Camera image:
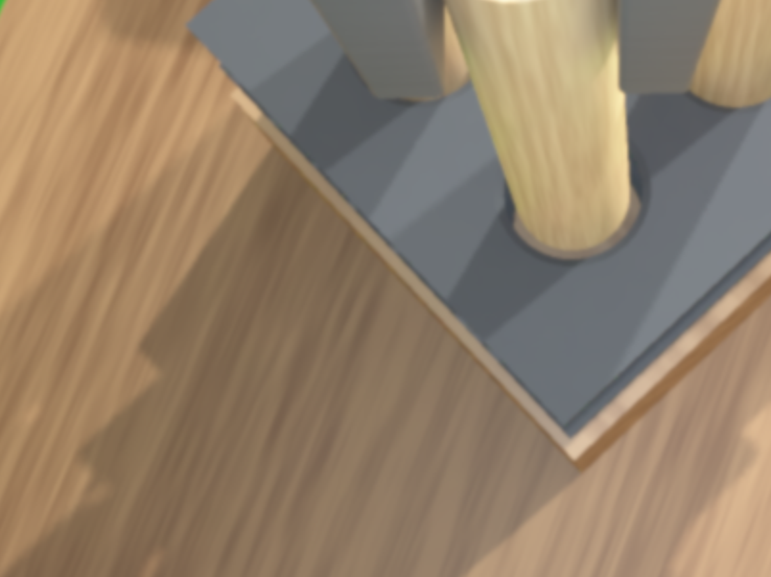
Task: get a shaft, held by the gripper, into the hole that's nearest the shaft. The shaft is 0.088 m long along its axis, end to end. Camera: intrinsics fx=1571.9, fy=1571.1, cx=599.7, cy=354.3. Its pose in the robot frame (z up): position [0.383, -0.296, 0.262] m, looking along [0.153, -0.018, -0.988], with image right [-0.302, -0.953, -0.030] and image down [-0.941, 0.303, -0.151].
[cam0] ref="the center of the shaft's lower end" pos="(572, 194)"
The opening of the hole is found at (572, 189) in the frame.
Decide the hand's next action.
It's lined up and straight, so push it straight in.
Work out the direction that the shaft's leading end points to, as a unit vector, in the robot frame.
[0.00, 0.00, -1.00]
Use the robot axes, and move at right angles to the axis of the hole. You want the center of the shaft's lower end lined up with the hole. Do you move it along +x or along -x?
+x
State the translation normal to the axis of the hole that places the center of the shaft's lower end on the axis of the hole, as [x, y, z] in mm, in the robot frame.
[1.0, -0.3, 0.0]
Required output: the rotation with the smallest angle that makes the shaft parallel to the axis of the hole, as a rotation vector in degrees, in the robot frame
[0, 0, 0]
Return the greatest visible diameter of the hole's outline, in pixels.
139
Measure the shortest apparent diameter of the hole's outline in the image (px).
134
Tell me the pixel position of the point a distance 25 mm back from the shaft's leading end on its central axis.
(561, 141)
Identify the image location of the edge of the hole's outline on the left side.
(502, 190)
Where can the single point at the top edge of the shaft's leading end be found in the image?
(572, 139)
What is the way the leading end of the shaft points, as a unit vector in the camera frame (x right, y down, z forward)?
[0.03, 0.15, 0.99]
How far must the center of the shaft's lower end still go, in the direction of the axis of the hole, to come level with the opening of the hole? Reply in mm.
Can't tell exactly when looking along the axis: about 0 to 10 mm. A side view would help.
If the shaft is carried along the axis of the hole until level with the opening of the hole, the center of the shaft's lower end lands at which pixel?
(572, 196)
